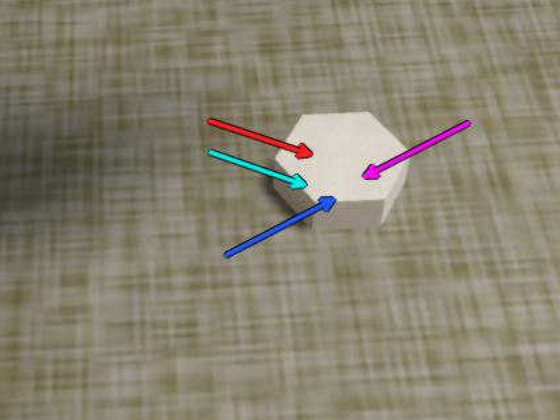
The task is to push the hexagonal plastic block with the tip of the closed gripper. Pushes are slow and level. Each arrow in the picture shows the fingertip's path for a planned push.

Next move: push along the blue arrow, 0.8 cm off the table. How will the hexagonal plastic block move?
It slides, and turns counterclockwise by about 15° (seen from above).
